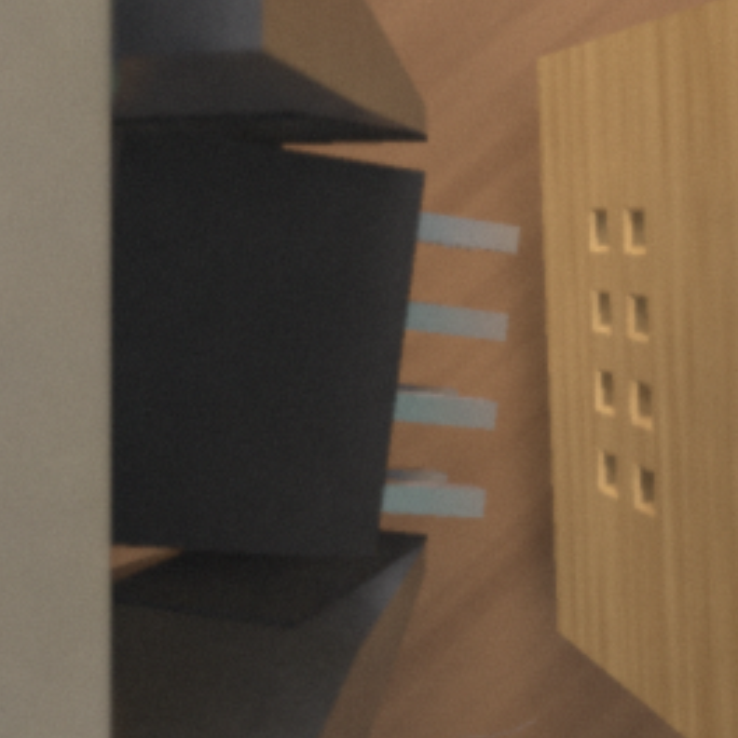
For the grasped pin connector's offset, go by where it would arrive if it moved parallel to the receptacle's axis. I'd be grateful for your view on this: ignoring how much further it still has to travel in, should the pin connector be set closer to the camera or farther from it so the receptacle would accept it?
closer
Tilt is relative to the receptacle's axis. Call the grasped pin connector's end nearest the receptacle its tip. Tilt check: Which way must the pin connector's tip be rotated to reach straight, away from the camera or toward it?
The tip must be rotated 10° toward the camera.
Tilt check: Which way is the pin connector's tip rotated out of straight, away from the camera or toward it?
The tip is rotated 10° away from the camera.
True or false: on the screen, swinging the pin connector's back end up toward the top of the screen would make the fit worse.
True
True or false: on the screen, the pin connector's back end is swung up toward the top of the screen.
True
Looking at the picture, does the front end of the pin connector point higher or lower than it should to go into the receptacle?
lower
